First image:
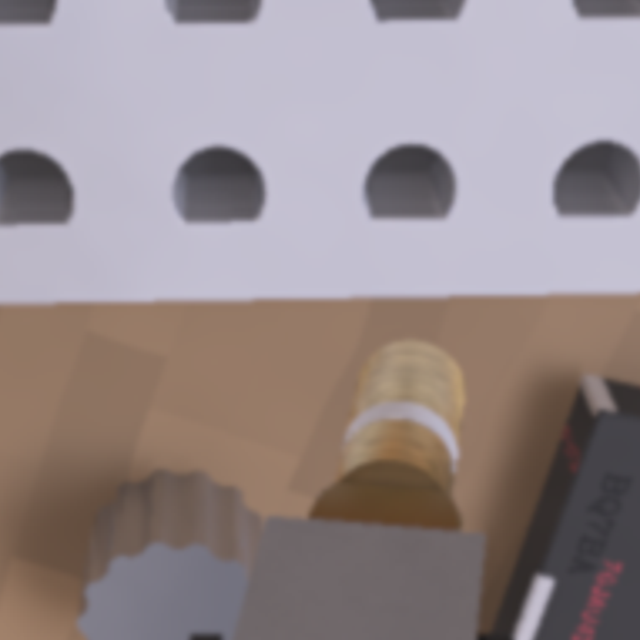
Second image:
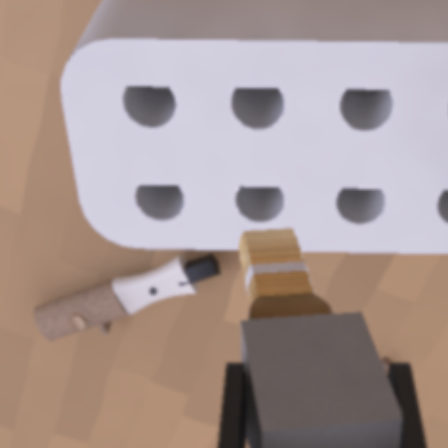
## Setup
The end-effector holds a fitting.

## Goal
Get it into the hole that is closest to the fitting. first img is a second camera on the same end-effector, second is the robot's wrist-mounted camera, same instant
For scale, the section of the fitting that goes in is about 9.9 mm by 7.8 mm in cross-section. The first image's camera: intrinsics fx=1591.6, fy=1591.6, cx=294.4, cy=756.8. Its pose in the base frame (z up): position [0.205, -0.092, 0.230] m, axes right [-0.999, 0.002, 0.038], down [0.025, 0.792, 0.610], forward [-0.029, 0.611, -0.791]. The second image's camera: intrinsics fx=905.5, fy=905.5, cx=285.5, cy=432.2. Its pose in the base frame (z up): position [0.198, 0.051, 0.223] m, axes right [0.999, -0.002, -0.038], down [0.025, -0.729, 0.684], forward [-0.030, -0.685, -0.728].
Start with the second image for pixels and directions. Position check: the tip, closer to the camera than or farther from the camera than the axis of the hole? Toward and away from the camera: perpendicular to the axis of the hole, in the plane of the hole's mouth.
Closer
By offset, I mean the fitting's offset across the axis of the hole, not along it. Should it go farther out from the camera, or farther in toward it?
Farther out from the camera, 1 mm.
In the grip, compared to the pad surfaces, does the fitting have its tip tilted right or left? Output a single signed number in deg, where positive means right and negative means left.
-8
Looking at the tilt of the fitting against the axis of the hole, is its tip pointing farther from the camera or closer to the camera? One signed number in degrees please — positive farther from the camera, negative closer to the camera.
5
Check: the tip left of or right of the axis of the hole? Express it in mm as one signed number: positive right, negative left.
5
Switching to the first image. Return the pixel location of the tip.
(411, 387)
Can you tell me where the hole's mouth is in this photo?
(409, 191)
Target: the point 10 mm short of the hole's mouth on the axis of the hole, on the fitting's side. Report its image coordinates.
(417, 219)
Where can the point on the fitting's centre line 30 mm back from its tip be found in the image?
(378, 571)
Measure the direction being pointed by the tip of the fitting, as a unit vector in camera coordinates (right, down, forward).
[0.14, -0.66, 0.74]
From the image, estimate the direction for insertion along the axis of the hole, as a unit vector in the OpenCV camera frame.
[-0.04, -0.61, 0.79]
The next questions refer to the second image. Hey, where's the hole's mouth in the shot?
(257, 104)
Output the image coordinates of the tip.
(267, 243)
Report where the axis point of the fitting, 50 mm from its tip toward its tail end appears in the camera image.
(318, 432)
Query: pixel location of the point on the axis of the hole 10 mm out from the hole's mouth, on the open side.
(254, 125)
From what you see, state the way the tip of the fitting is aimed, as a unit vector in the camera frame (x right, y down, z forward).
[-0.14, -0.63, 0.77]
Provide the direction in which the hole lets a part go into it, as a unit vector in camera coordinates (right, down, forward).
[0.04, -0.68, 0.73]
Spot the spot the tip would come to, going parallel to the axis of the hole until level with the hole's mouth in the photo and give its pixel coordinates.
(281, 104)
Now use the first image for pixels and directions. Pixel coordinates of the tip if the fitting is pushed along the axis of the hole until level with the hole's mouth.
(367, 192)
